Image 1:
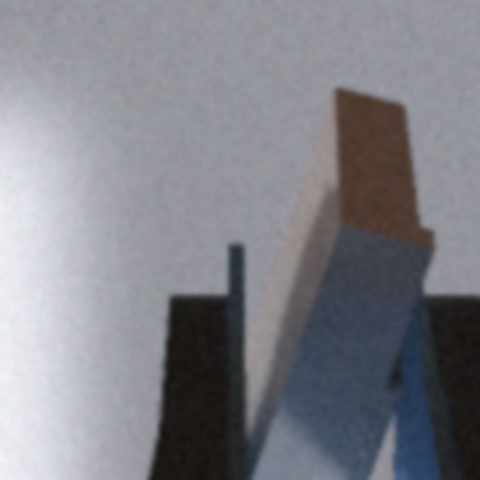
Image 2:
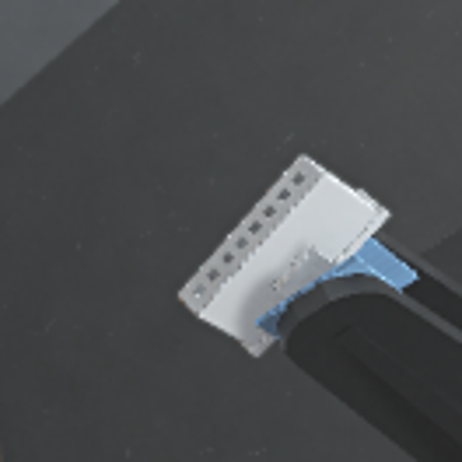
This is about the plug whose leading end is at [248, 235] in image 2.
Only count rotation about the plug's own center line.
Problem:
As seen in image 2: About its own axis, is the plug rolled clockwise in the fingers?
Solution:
No
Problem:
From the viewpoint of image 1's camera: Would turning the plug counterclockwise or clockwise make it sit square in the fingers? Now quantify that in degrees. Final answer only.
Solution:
Counterclockwise, 15.6 deg
